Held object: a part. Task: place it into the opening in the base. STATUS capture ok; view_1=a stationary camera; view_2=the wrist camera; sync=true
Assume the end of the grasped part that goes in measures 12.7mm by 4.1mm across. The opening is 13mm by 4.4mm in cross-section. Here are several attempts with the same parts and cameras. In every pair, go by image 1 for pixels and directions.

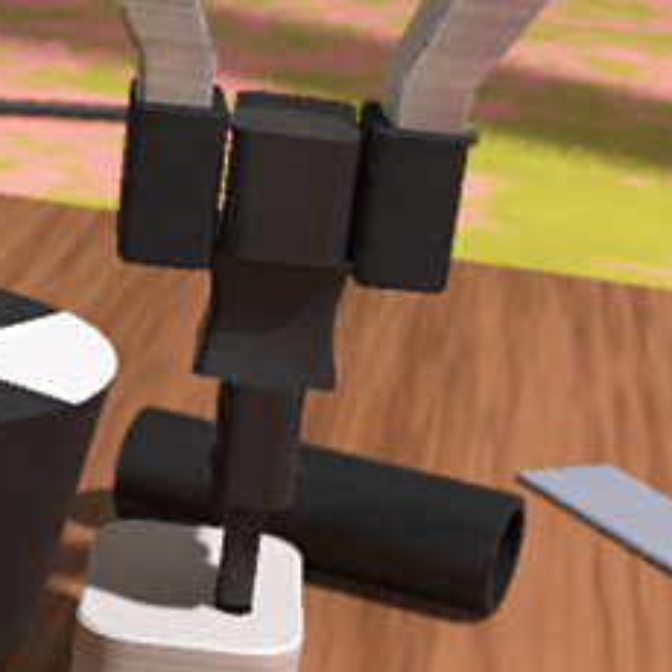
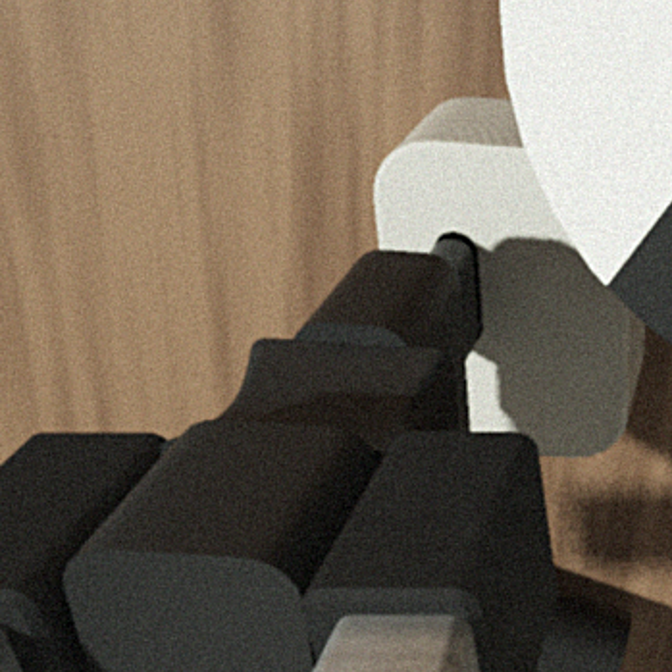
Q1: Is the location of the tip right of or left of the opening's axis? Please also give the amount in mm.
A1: 0 mm
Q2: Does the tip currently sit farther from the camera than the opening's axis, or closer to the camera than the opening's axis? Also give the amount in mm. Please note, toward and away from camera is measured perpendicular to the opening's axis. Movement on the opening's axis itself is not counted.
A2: 0 mm
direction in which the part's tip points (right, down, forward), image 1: [-0.11, 0.90, 0.42]

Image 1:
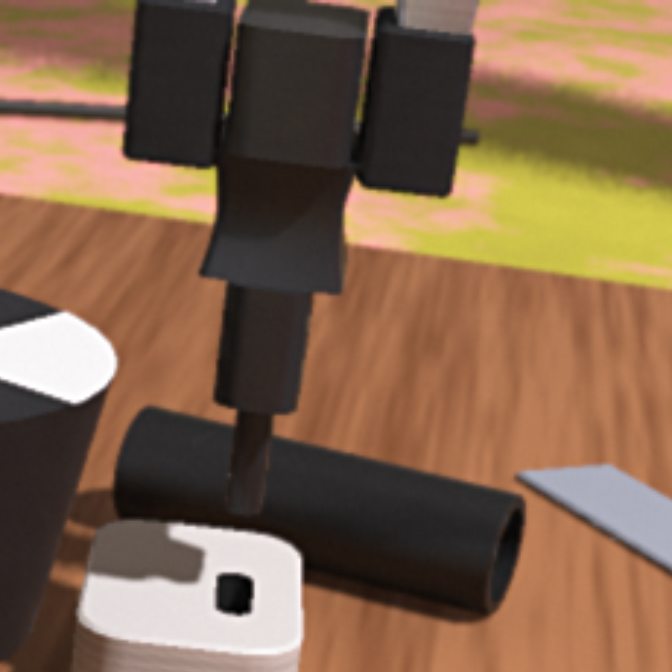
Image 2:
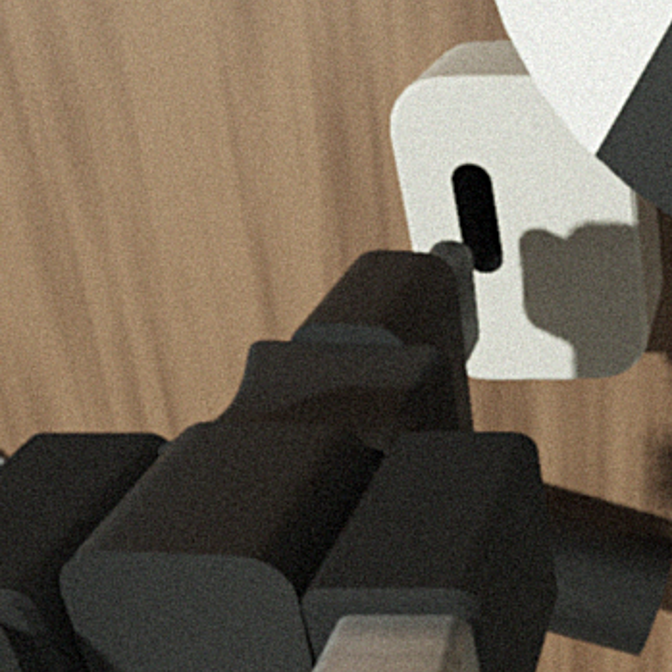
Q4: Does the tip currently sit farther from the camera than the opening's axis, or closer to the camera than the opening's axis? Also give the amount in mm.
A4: 4 mm farther
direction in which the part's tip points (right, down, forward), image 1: [-0.11, 0.90, 0.42]

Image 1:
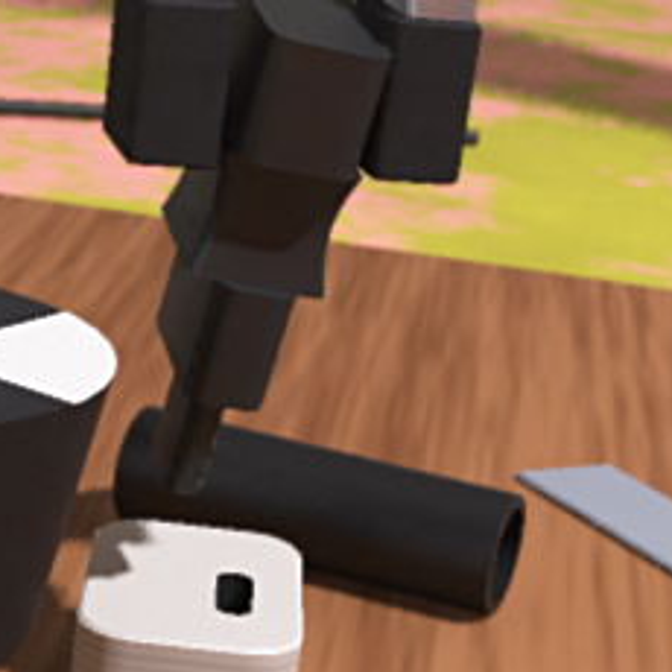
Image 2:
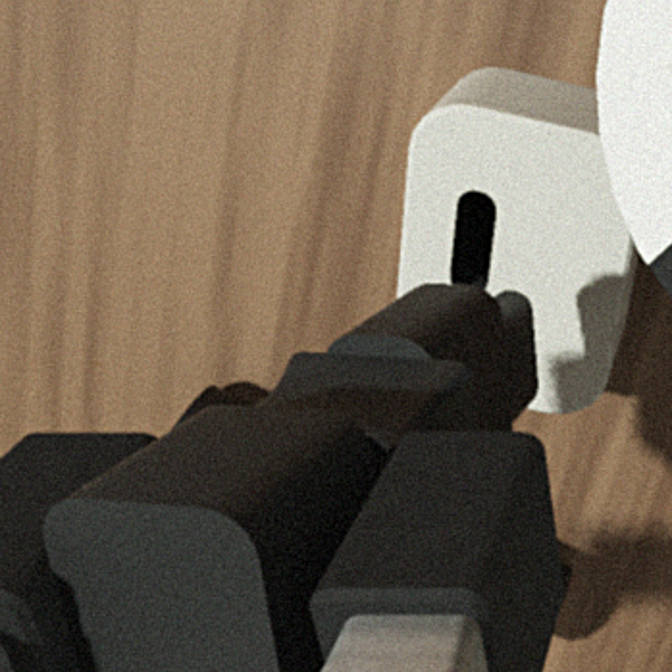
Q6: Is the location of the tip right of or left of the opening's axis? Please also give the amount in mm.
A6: 8 mm left
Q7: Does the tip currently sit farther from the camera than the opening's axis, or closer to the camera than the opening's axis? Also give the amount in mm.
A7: 4 mm farther
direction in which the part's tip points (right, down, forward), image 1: [-0.27, 0.82, 0.51]

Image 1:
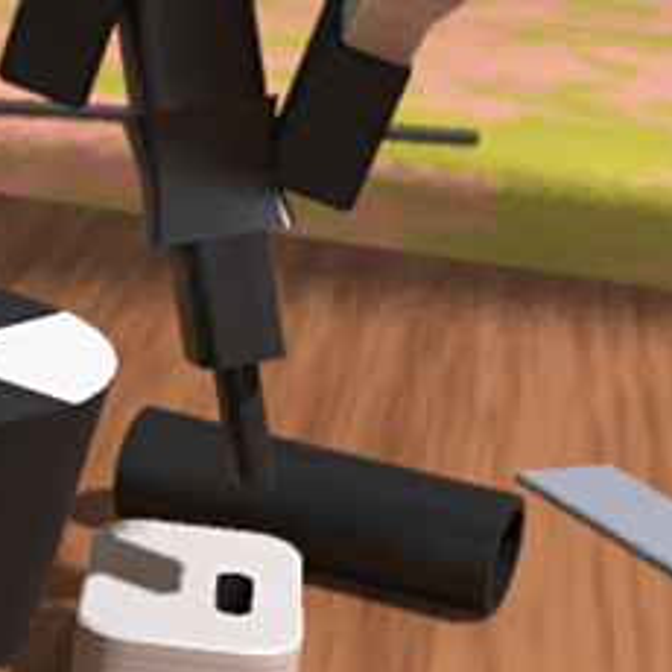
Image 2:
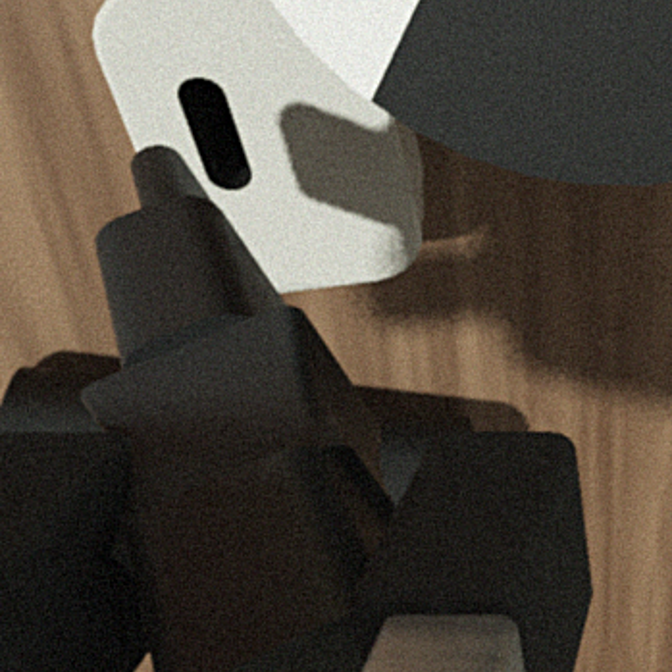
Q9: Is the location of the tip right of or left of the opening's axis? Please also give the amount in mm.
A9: 0 mm
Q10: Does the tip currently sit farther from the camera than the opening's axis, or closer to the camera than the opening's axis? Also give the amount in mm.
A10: 2 mm closer
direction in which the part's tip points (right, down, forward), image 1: [0.15, 0.96, 0.22]

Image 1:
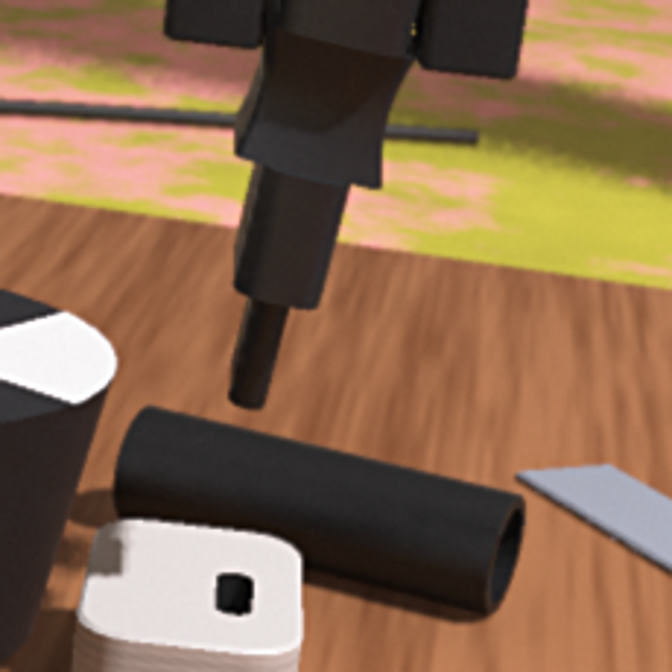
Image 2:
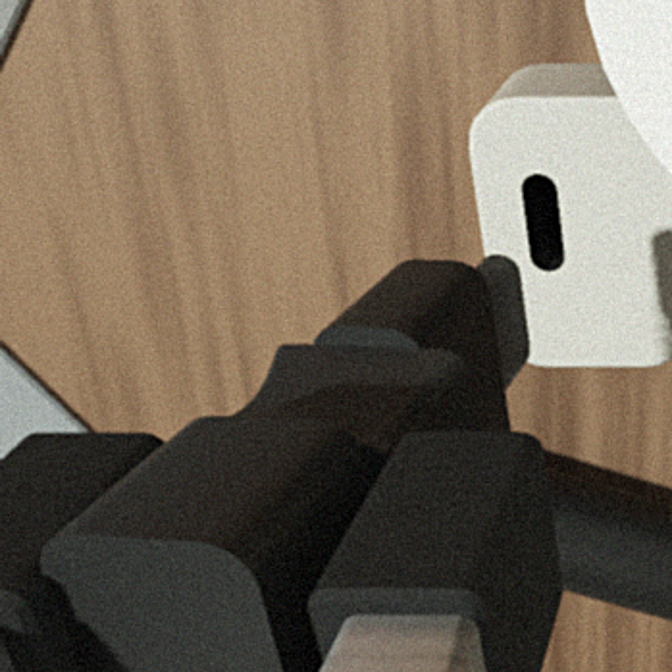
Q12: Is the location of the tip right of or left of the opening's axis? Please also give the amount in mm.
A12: 2 mm left
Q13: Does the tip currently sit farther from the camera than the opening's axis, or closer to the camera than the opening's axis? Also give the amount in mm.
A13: 1 mm closer
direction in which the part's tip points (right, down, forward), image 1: [-0.22, 0.86, 0.45]

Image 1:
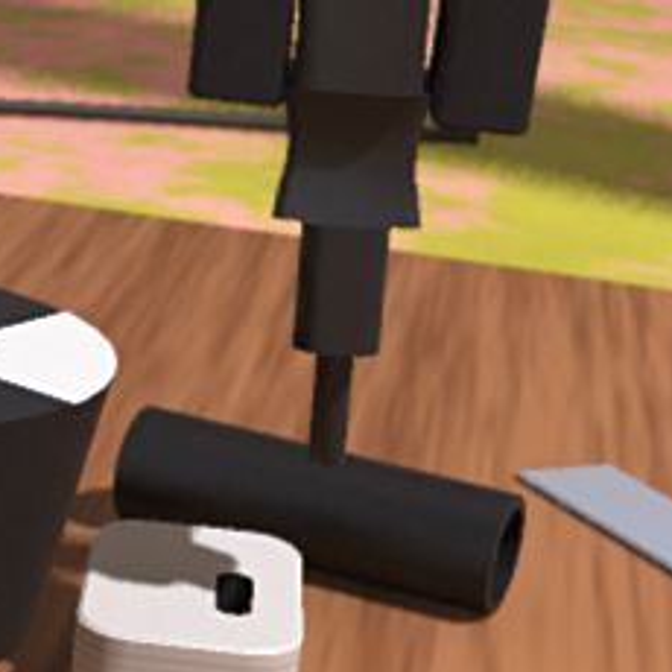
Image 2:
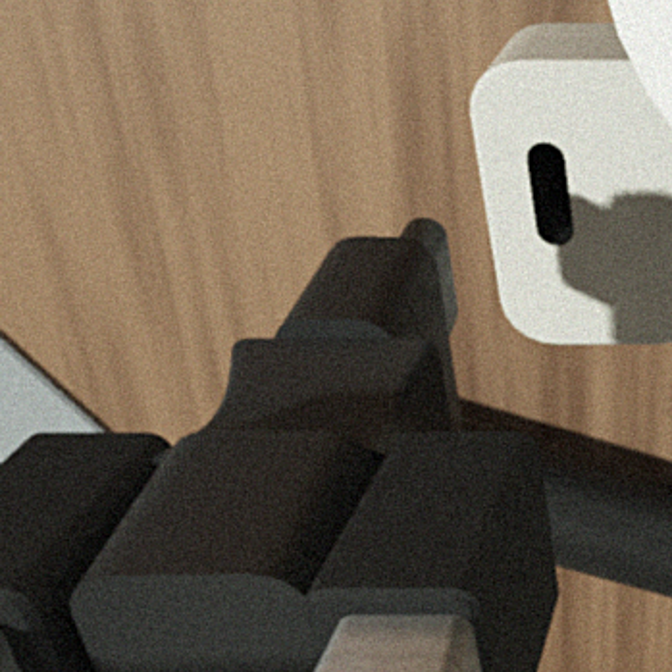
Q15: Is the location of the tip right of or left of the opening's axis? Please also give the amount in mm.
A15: 8 mm right
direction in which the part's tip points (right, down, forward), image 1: [-0.06, 0.91, 0.40]
